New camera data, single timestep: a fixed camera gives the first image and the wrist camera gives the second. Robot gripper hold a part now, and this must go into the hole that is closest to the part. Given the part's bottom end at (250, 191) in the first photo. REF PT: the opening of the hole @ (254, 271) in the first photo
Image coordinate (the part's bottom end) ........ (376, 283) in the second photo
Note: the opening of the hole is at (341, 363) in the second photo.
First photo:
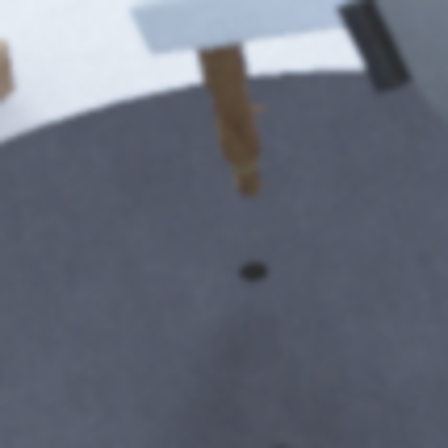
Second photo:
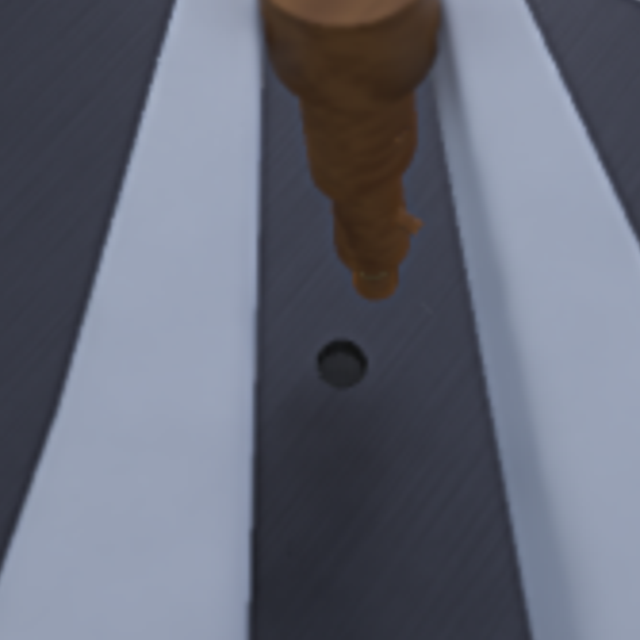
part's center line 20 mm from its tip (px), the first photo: (232, 107)
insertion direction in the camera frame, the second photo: [-0.03, 0.55, 0.84]
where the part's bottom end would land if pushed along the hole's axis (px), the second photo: (367, 345)
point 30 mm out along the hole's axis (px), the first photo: (239, 140)

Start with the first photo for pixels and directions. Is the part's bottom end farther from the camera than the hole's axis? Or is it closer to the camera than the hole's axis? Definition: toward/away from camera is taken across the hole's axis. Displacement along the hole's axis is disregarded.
farther

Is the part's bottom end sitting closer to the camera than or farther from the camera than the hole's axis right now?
farther
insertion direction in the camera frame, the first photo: [-0.03, 0.77, 0.64]
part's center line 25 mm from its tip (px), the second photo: (364, 163)

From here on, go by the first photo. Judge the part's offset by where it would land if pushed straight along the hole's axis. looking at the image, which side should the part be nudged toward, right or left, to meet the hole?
left

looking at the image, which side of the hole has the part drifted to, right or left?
right
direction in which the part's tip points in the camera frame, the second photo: [0.07, 0.55, 0.83]

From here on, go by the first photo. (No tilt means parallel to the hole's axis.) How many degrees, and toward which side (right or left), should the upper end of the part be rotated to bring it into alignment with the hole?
4° to the right

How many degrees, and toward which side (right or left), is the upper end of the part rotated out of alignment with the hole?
4° to the left

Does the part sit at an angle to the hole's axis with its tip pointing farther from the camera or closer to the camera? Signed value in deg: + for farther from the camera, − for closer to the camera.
+3

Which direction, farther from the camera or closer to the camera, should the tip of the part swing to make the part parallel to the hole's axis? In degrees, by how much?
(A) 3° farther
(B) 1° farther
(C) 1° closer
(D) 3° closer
D
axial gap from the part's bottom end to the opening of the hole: 15.8 mm
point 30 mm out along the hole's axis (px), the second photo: (354, 240)
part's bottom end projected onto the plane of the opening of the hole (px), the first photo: (257, 259)

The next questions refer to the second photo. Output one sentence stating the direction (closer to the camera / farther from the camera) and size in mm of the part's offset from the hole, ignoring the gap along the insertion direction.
The part is 2.4 mm farther from the camera.

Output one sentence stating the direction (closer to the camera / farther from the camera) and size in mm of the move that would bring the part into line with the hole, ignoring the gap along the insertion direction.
Move it 2.4 mm closer to the camera.
